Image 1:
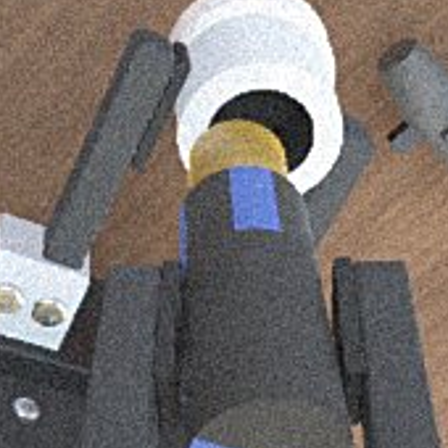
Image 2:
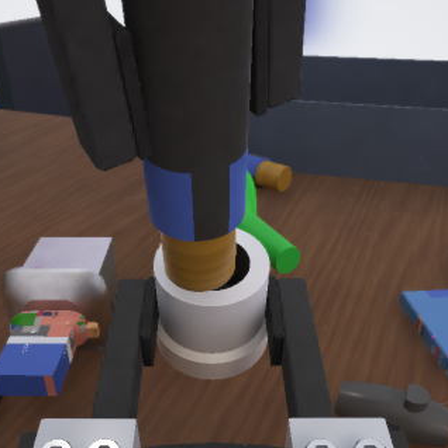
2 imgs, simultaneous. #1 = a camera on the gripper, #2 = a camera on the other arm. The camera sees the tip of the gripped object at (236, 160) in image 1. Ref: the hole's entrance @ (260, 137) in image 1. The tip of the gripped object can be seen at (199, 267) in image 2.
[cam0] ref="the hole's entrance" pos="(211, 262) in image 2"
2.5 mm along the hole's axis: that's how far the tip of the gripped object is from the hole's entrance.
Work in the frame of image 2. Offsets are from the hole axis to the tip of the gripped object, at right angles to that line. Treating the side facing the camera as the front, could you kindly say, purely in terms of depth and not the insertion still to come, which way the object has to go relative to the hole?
Toward the back

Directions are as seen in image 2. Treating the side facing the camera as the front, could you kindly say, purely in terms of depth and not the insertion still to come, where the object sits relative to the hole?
In front of it

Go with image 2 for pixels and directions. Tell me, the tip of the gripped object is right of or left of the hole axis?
Left

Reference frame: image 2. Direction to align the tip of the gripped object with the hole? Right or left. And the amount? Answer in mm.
Right, 2.6 mm

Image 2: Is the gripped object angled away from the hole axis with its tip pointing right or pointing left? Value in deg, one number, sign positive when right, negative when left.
1

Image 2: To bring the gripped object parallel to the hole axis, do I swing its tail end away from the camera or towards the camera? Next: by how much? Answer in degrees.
0°

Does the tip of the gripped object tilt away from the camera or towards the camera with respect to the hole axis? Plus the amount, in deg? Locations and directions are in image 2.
0°

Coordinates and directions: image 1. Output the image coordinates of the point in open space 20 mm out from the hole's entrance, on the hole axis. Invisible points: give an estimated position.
(273, 211)

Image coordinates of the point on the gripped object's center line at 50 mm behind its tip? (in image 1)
(262, 384)

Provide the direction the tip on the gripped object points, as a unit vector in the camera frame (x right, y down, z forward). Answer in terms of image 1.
[-0.08, -0.64, 0.76]

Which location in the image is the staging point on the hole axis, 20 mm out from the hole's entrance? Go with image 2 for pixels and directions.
(211, 190)

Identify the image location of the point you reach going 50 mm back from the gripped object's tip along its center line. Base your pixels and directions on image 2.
(189, 28)

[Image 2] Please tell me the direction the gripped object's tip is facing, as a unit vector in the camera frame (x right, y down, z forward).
[0.02, 0.67, 0.74]

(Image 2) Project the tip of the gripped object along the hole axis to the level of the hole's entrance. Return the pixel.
(200, 275)

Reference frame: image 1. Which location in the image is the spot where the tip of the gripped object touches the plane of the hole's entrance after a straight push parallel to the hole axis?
(235, 151)
